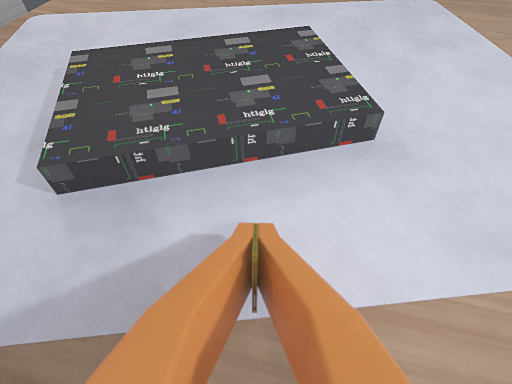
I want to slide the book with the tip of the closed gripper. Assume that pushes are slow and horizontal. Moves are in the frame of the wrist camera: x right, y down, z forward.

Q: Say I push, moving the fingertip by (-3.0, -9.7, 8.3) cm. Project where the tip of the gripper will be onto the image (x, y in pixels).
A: (215, 96)

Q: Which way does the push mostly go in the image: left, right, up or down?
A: up

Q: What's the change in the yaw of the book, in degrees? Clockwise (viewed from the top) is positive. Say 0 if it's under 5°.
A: 0
